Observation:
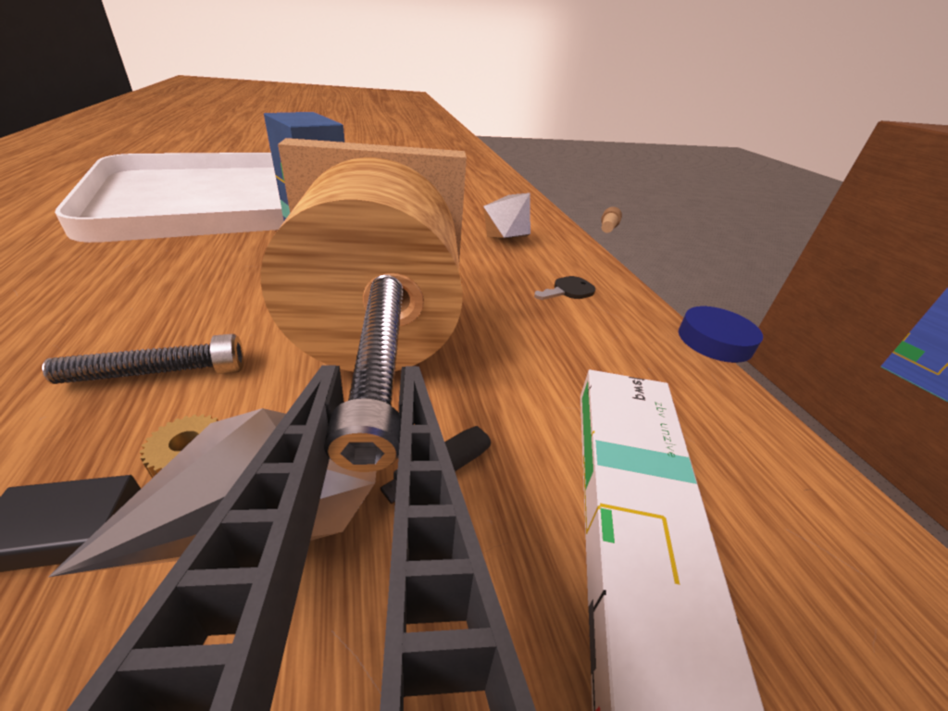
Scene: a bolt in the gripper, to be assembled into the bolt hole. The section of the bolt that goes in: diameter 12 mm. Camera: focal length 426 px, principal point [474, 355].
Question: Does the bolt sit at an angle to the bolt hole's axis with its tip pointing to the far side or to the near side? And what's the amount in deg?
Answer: Near side, 4 degrees
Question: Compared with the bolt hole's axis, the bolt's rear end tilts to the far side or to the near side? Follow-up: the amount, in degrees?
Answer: Far side, 4 degrees
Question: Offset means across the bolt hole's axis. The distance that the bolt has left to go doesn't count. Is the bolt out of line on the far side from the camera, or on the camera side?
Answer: On the camera side, 12.9 mm.
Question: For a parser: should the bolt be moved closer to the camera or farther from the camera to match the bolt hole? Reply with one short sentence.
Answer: It should be moved farther from the camera.
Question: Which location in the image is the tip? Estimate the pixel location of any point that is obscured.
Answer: [387, 287]
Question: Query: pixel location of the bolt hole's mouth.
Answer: [393, 301]
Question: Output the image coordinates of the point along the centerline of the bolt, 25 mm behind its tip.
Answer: [381, 329]
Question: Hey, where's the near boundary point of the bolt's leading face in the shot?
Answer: [389, 274]
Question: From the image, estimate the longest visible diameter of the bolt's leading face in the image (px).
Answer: 32 px
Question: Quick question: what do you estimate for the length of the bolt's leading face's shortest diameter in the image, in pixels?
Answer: 26 px
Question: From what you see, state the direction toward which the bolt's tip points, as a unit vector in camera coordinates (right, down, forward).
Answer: [-0.07, -0.67, 0.74]
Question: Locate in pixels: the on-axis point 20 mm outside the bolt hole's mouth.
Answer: [389, 328]
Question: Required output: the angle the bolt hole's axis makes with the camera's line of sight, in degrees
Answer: 31 degrees
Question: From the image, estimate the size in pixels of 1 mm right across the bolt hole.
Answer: 2.5
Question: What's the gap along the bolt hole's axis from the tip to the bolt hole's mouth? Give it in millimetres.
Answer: 12.3 mm
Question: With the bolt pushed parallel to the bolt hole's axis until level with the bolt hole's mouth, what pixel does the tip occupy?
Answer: [389, 272]
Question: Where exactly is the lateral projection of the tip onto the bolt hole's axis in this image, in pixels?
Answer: [391, 317]
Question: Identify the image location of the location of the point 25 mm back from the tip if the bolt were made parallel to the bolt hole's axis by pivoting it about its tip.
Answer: [381, 324]
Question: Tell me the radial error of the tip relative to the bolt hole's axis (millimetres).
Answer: 13.2 mm
